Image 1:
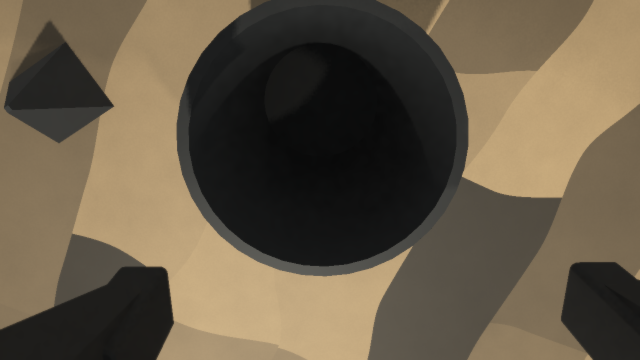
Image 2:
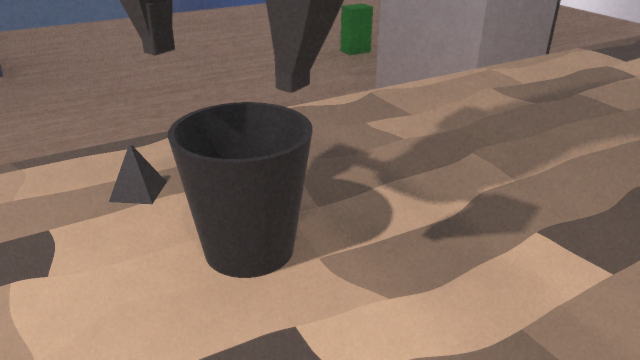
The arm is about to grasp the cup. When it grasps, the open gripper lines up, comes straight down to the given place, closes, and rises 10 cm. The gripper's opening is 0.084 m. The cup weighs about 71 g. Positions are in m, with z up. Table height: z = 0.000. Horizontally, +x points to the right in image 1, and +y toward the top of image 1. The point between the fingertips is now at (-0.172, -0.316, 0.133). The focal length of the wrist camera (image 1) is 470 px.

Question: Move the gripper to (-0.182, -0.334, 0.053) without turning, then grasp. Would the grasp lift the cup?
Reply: No.
